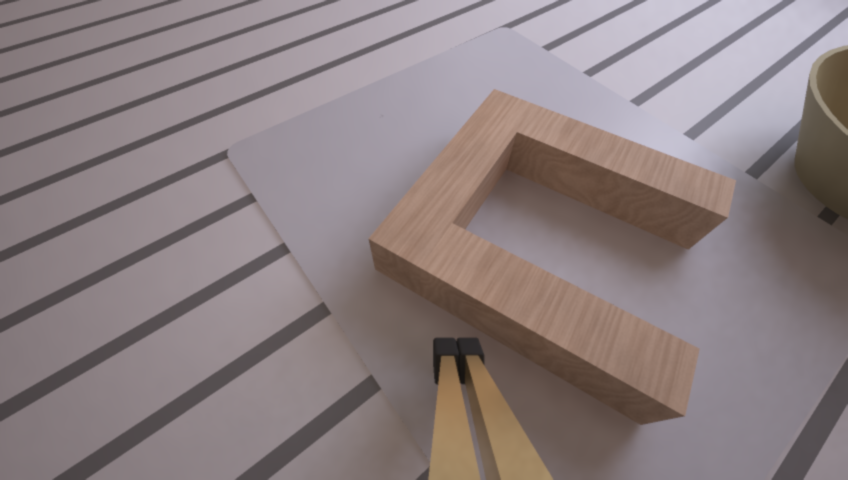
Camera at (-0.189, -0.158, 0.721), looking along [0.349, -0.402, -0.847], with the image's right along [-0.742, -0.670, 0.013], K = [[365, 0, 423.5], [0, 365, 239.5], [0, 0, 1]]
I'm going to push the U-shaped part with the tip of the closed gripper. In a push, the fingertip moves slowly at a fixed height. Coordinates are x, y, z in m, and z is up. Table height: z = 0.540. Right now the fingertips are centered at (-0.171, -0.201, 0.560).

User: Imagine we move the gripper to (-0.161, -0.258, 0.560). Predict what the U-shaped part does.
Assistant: It slides along with almost no turn.

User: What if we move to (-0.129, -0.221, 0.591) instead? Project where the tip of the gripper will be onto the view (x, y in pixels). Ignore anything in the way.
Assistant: (414, 230)
